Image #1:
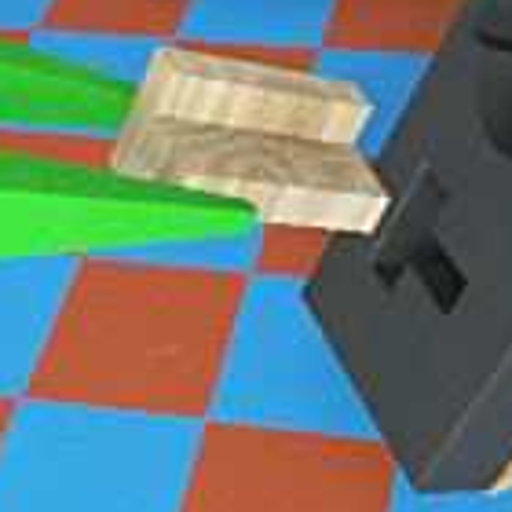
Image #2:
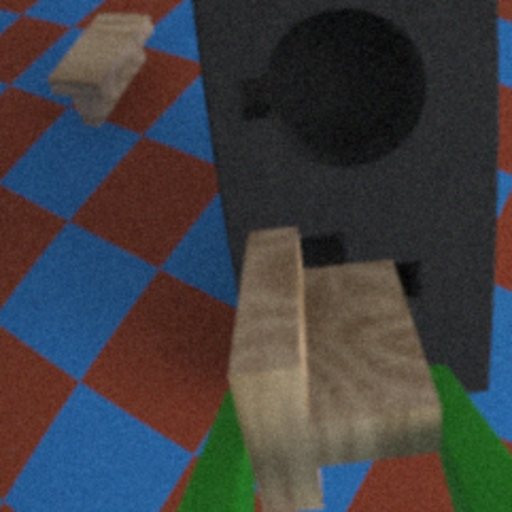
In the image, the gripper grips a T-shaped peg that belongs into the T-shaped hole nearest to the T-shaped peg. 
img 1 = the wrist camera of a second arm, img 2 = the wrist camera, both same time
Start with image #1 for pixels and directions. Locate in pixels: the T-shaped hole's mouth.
(423, 256)
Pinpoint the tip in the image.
(352, 174)
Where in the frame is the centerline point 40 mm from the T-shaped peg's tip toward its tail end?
(189, 152)
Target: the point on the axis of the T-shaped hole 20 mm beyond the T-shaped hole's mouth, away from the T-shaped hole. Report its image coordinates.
(353, 250)
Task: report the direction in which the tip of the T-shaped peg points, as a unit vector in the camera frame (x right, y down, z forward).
[0.80, 0.06, 0.60]
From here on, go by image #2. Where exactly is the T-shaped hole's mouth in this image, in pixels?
(360, 287)
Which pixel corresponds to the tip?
(326, 286)
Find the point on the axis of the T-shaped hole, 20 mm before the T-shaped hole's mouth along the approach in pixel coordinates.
(369, 328)
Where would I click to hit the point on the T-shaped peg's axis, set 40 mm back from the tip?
(340, 408)
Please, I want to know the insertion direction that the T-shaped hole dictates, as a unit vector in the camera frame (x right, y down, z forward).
[-0.11, -0.50, 0.86]
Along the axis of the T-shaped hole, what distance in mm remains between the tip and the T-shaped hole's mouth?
24 mm
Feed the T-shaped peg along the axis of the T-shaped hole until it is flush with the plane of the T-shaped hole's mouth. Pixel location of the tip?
(321, 240)
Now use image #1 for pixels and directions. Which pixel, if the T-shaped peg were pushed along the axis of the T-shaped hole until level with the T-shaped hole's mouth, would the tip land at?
(434, 185)
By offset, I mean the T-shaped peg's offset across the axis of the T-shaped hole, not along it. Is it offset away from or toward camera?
Toward
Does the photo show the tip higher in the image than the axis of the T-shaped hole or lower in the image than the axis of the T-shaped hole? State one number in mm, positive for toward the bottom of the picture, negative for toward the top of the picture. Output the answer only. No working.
-16
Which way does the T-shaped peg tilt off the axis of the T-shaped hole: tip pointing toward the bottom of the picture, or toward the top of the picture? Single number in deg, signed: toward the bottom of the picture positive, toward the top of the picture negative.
0
